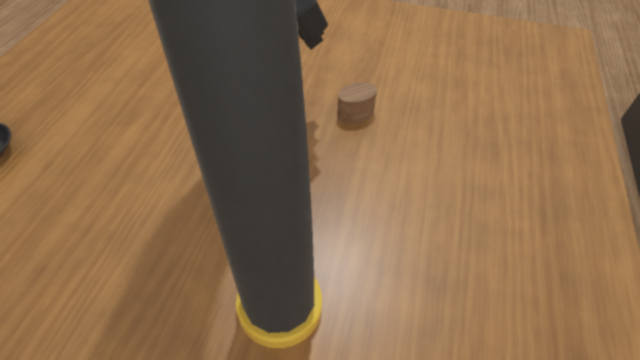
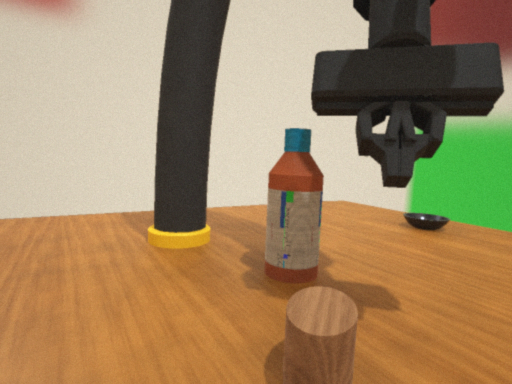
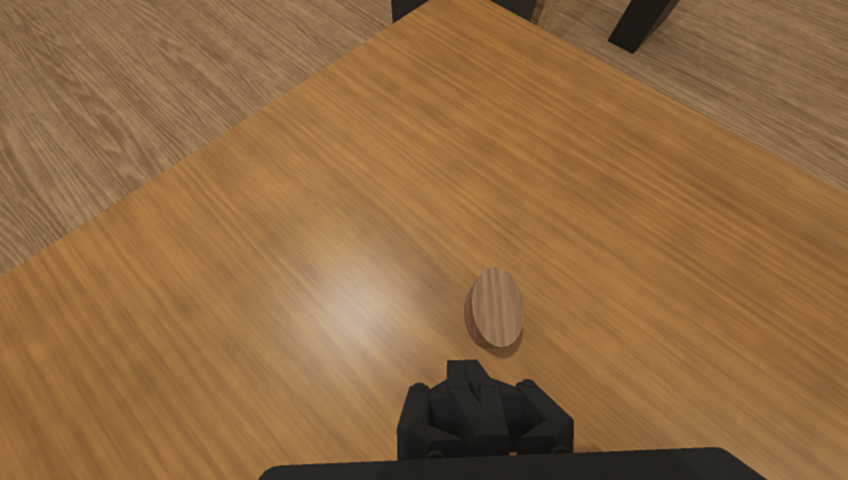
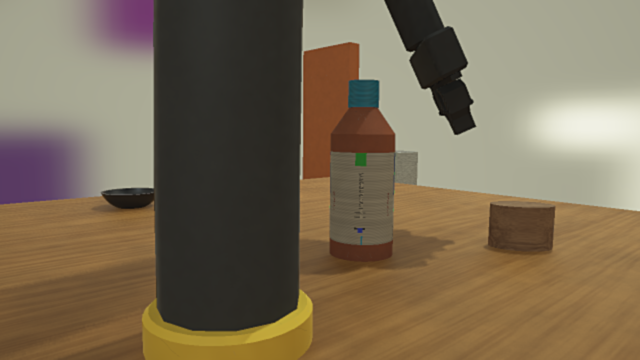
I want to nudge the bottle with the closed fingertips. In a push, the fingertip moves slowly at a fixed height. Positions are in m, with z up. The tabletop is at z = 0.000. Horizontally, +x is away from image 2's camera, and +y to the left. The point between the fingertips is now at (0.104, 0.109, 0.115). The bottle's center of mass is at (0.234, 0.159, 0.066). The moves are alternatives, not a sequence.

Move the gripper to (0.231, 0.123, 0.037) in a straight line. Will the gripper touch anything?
Yes.

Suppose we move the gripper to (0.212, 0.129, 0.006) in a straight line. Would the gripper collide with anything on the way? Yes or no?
Yes

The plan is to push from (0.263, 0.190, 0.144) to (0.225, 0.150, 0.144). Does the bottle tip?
Yes.

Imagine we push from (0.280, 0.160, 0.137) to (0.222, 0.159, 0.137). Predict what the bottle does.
It starts to tip over.

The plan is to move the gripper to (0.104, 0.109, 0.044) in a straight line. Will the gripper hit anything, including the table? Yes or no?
No
